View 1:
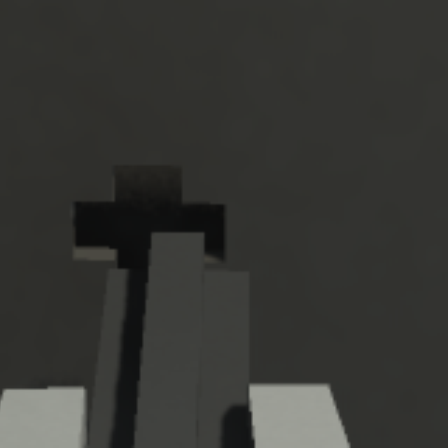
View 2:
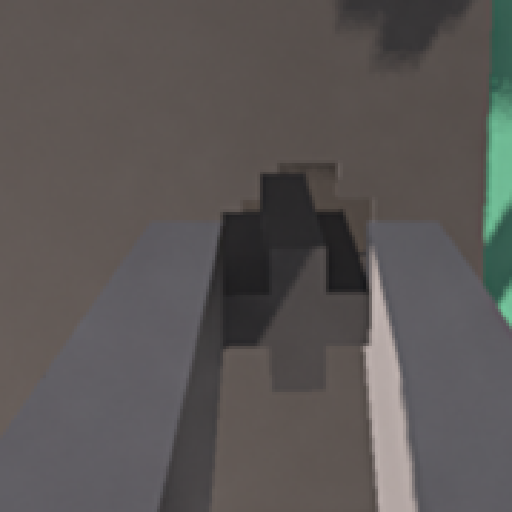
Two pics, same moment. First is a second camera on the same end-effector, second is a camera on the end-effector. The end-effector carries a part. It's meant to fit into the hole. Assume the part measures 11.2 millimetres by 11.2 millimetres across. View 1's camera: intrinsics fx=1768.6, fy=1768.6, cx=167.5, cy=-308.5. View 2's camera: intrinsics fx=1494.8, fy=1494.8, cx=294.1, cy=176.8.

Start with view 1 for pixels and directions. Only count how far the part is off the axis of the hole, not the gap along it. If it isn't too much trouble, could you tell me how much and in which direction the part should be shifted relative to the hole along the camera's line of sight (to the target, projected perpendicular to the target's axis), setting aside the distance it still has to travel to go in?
1 mm toward the camera

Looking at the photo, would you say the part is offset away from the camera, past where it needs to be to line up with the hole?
Yes

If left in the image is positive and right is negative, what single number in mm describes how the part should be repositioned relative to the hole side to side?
+3 mm
